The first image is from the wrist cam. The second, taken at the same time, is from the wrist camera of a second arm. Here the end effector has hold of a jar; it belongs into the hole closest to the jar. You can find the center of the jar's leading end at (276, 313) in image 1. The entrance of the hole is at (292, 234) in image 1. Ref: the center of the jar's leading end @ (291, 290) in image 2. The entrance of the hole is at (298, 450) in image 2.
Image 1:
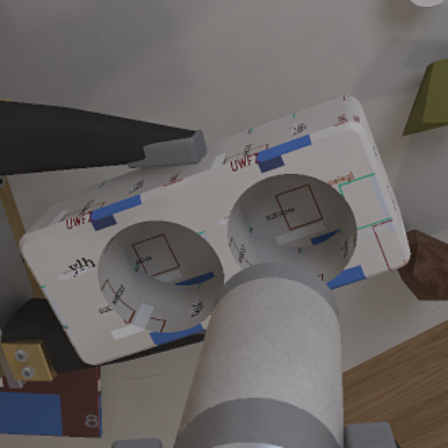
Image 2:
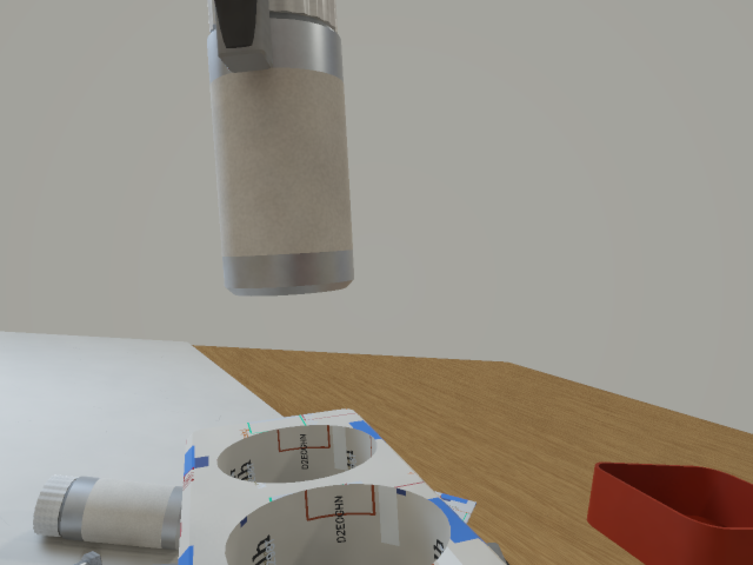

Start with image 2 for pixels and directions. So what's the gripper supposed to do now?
It's lined up and straight, so guide it straight in.
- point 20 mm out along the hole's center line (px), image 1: (288, 267)
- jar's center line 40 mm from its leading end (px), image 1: (262, 432)
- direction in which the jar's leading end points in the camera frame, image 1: [0.02, -0.30, 0.95]
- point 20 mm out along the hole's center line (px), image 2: (293, 373)
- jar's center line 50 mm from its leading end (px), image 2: (277, 83)
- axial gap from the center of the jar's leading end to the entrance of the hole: 41.1 mm
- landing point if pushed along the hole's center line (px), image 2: (301, 452)
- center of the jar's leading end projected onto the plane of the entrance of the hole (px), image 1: (286, 237)
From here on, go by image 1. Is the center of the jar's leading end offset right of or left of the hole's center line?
left
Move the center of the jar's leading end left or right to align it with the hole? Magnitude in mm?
right, 1.7 mm
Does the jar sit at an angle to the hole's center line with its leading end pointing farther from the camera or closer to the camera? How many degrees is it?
0 deg
